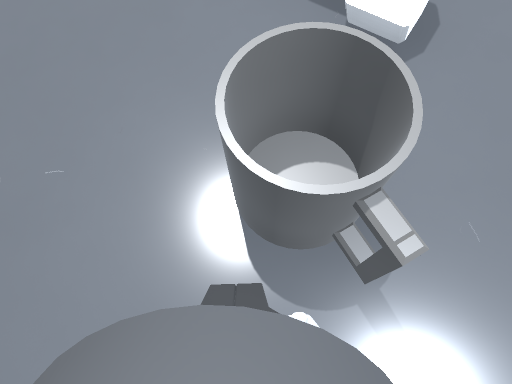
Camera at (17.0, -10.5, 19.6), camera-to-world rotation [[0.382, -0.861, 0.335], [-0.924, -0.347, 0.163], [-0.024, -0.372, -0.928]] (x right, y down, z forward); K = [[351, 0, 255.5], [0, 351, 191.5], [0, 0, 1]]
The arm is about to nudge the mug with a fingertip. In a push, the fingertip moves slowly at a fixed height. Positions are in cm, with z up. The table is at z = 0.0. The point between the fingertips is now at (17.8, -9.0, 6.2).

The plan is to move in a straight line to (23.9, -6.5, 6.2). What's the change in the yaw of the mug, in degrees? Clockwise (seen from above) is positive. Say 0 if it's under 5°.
27

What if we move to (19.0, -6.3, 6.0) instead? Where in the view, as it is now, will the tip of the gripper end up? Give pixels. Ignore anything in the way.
(186, 239)

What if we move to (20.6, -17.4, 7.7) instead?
(509, 311)

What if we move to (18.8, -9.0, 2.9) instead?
(250, 282)

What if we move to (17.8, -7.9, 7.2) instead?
(205, 281)

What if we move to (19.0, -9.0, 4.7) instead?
(250, 273)
